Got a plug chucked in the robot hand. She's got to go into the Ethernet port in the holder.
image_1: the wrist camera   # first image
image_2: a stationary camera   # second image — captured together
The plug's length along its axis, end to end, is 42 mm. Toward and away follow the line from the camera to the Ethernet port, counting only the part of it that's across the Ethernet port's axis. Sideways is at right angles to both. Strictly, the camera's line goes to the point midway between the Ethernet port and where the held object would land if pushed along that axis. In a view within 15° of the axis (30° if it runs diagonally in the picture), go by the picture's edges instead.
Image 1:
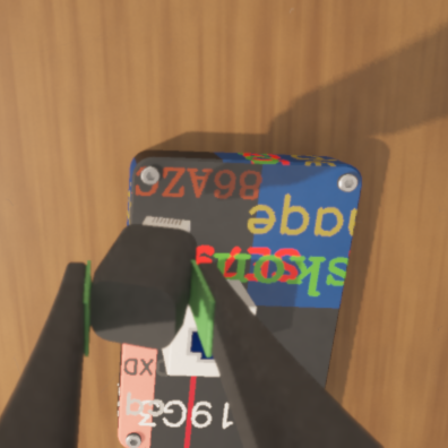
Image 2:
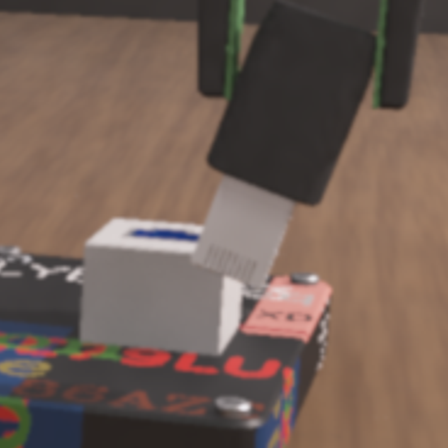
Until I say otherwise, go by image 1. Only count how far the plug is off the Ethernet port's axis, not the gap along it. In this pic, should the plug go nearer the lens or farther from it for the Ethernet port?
Farther
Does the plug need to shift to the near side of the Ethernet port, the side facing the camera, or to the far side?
far
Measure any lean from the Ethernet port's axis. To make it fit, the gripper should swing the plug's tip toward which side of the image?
Left
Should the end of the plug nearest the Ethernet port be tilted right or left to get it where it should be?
left
